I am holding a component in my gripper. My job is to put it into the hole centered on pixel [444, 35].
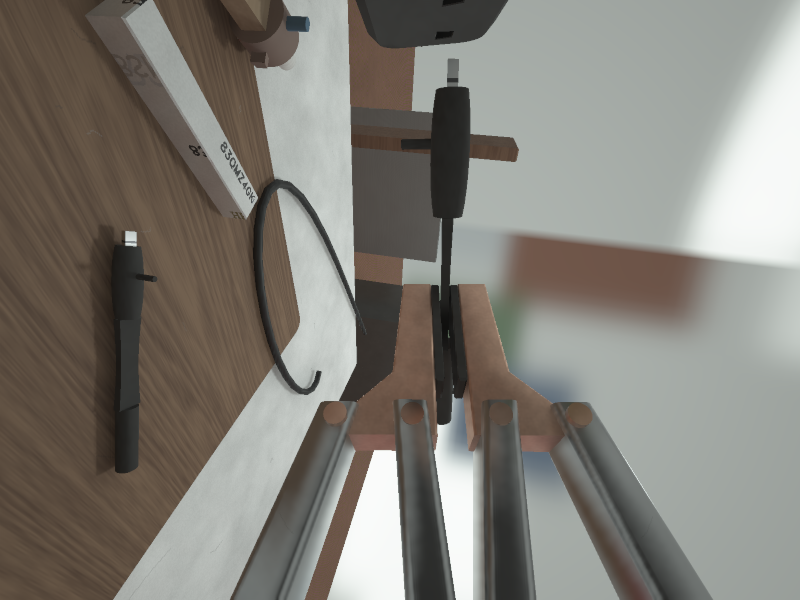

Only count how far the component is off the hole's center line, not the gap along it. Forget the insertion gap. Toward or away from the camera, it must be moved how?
Toward the camera
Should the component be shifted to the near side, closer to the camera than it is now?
Yes
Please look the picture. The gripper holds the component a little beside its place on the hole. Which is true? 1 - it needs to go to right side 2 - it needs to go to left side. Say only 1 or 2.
2
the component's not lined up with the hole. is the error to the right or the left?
to the right
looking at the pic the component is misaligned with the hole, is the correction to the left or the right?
to the left
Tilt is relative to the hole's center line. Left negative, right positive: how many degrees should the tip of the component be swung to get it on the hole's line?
-3°
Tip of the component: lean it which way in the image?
Left
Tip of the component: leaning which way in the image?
Right
